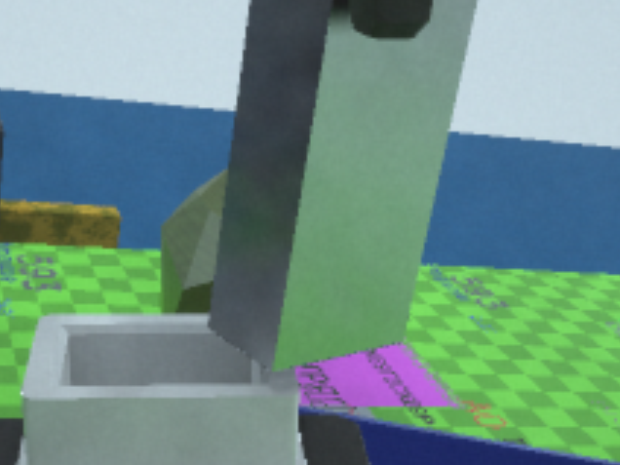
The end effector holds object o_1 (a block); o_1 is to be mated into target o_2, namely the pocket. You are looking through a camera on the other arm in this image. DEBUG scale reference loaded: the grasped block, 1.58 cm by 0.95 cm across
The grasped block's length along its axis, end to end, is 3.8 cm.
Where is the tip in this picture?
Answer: [306, 337]
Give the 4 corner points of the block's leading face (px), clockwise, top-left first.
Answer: [207, 330], [335, 305], [402, 344], [271, 374]
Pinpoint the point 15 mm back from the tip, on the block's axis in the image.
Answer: [333, 180]
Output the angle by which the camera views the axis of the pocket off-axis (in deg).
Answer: 64°
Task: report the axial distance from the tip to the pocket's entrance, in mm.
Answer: 1.8 mm
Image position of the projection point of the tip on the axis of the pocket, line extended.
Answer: [161, 335]
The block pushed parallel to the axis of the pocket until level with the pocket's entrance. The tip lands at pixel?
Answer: [305, 354]
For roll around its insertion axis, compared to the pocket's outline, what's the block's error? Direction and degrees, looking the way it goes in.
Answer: Counterclockwise 33°
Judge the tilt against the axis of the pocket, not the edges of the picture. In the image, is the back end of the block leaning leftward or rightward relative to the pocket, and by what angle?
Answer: Rightward, 6°
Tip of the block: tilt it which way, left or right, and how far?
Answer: 6° to the right
